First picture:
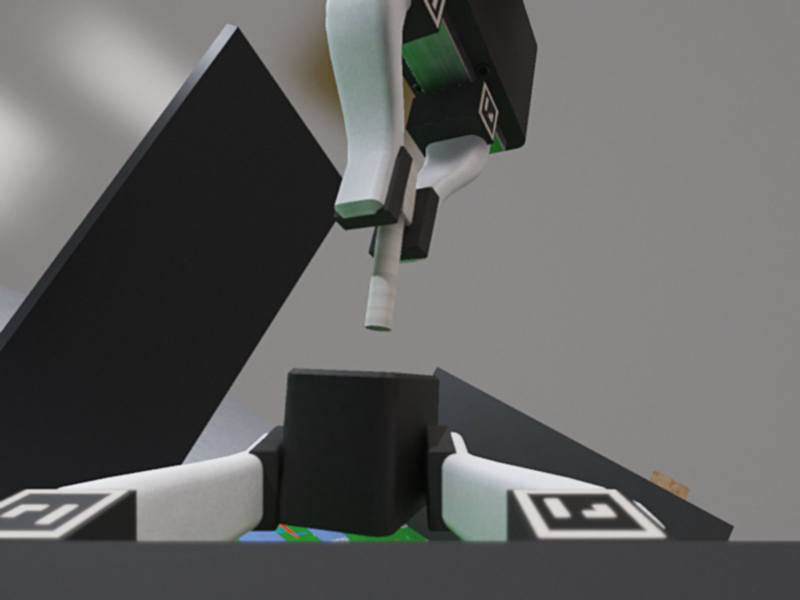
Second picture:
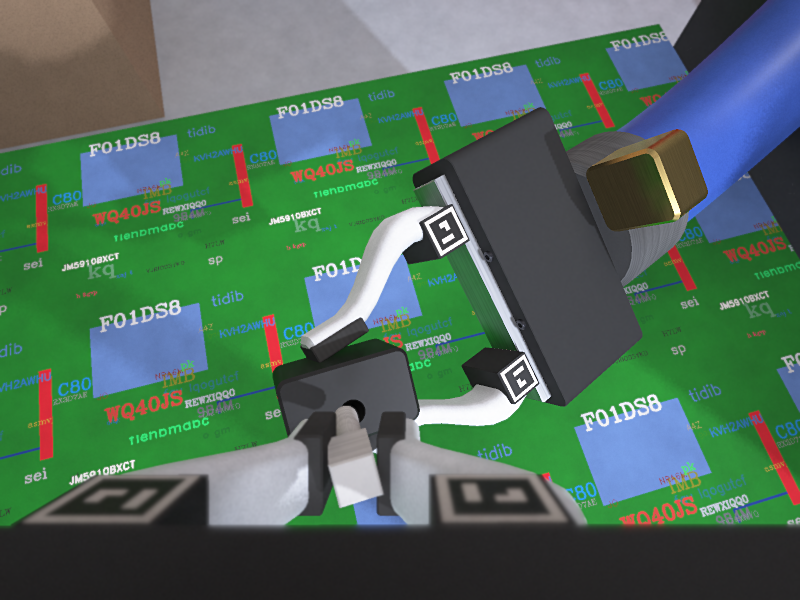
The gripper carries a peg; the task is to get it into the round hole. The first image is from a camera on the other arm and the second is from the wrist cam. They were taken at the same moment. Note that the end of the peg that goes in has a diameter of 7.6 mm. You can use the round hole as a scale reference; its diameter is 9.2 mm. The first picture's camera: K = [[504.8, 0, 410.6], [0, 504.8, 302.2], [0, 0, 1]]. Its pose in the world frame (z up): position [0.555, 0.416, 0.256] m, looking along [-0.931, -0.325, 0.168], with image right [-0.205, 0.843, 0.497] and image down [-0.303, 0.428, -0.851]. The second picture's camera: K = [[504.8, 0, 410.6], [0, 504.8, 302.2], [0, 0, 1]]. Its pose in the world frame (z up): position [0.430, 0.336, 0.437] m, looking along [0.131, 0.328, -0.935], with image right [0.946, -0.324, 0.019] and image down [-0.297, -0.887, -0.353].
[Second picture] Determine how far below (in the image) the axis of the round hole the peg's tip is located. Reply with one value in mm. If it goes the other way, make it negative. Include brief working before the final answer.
Leading end at [345, 417], round hole at [352, 412]
Gap along the axis ≈ 12.5 mm
Pushed straight in, it lands at [339, 408]
Its miss has a component of 4.8 px toward the top of the picture
Scale that way ≈ 2.84 px/mm
Offset = 4.8 / 2.84 = 1.7 mm
So: -1.7
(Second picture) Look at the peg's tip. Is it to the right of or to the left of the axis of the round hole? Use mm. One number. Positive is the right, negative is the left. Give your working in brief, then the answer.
Leading end at [345, 417], round hole at [352, 412]
Gap along the axis ≈ 12.5 mm
Pushed straight in, it lands at [339, 408]
Its miss has a component of 13.4 px to the left
Scale that way ≈ 2.84 px/mm
Offset = 13.4 / 2.84 = 4.7 mm
So: -4.7
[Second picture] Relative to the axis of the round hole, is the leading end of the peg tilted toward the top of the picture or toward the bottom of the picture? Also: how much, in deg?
0 deg
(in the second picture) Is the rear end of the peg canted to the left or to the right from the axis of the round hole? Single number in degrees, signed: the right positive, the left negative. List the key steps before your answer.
Leading end at [345, 417]
50 mm back along its center line: [355, 474]
If it were straight, that would be at [383, 470]
The difference has a component of 28.5 px to the left
At about 4.3 px/mm, that's 28.5 / 4.3 = 6.6 mm
Its rear end leans asin(6.6 / 50) = 8° that way, so its leading end points to the right
So: -8
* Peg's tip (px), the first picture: [378, 328]
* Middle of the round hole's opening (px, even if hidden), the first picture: [361, 371]
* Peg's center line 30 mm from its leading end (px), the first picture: [390, 231]
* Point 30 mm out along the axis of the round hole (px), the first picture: [367, 265]
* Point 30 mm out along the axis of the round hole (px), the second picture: [372, 436]
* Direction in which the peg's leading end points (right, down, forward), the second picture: [-0.17, -0.03, 0.98]
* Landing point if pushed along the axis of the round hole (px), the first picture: [375, 372]
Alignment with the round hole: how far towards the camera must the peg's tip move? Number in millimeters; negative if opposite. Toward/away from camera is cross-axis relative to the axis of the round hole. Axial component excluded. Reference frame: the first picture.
3.0
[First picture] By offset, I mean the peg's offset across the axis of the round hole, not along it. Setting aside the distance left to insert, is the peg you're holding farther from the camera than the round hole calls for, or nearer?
Farther
